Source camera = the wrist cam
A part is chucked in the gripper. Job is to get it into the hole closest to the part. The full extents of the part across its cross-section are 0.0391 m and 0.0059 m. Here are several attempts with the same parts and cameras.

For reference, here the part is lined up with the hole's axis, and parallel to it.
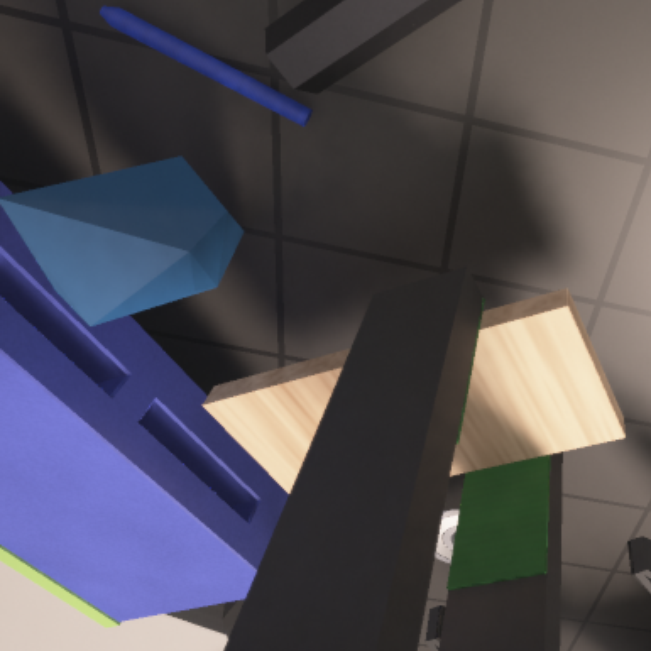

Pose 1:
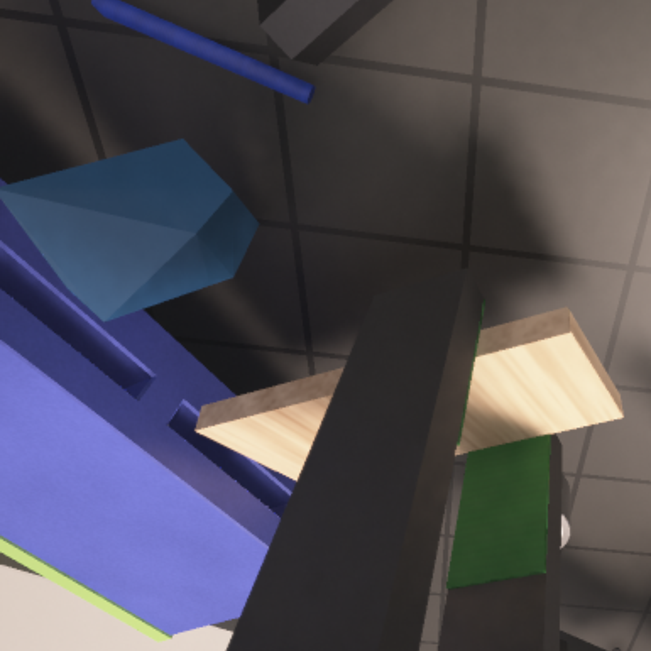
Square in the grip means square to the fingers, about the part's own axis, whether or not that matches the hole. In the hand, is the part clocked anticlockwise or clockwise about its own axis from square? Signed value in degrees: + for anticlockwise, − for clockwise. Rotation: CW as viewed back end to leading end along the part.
17
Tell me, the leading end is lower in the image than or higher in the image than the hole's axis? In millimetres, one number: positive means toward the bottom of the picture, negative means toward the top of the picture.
-1.7
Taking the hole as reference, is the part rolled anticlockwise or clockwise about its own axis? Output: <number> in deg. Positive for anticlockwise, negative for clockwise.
17
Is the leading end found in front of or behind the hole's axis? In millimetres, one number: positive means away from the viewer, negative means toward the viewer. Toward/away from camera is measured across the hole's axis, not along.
2.0
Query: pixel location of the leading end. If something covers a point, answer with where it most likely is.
(260, 450)

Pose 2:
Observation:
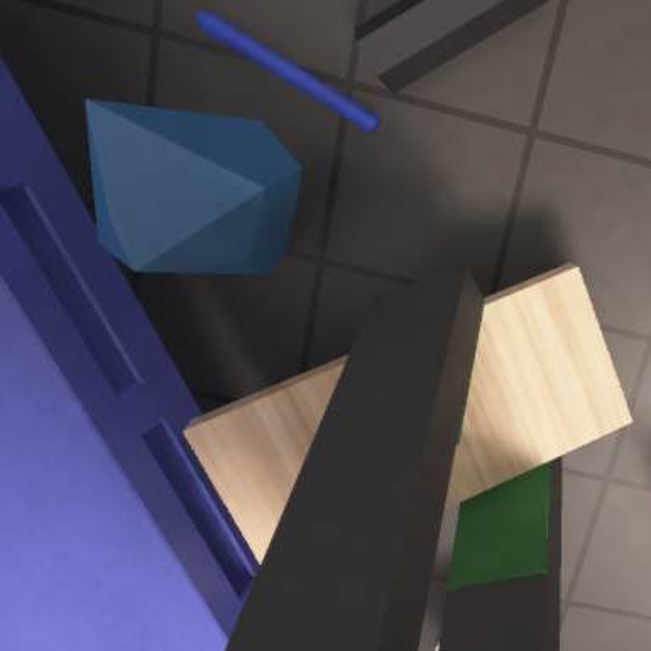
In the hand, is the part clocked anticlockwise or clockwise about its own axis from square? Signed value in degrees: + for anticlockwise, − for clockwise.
-17
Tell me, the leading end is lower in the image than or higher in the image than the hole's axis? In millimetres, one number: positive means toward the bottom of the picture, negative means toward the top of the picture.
0.9
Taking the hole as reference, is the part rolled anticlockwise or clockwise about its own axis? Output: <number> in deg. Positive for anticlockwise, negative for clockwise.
0
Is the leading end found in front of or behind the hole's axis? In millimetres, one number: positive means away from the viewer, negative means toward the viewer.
2.8
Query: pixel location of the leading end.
(233, 506)
